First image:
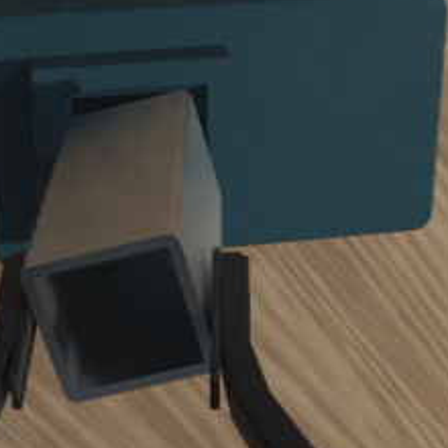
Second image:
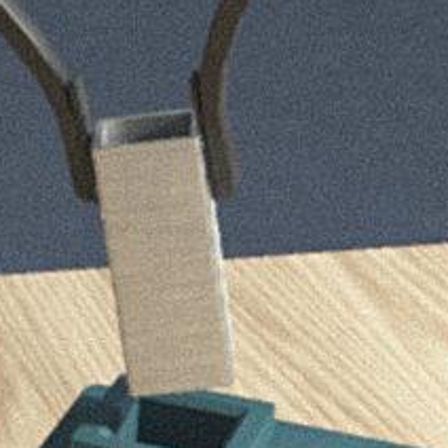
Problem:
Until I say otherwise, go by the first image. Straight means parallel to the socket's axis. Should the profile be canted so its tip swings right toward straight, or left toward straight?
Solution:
Left
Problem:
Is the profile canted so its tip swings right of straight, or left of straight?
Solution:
Right
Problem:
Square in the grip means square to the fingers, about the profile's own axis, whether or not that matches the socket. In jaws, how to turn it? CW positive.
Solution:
+15°
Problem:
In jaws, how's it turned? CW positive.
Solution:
-15°
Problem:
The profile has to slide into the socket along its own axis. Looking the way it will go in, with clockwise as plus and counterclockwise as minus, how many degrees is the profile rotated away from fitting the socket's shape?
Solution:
-15°
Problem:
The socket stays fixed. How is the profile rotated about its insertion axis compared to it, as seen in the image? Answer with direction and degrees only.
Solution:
counterclockwise 15 degrees
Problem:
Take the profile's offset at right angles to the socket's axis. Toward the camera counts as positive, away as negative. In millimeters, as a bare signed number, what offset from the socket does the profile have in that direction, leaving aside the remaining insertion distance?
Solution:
2.7
